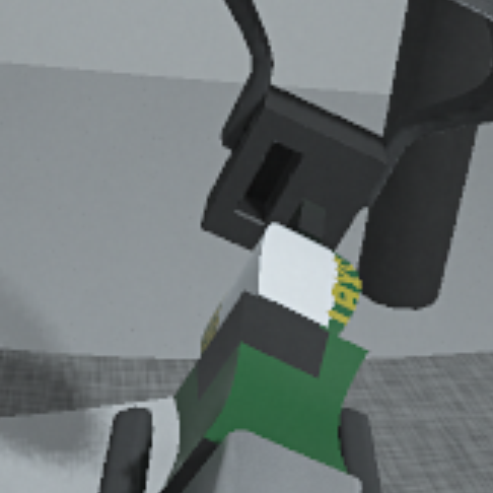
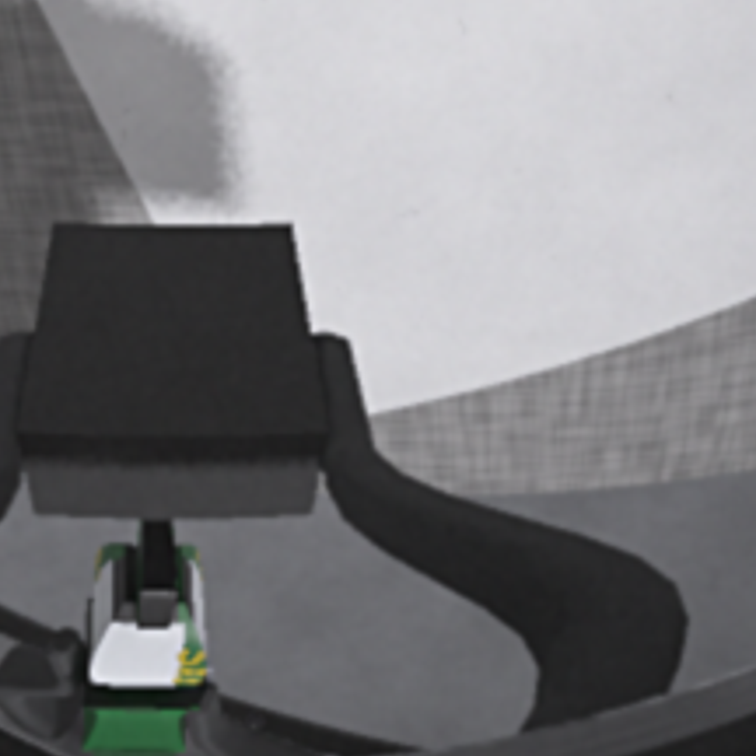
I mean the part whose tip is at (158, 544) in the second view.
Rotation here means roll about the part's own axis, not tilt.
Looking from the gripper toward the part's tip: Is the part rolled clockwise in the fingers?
Yes
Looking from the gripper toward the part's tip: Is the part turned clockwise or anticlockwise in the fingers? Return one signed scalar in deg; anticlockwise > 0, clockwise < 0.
-27
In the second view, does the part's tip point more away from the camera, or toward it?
Toward
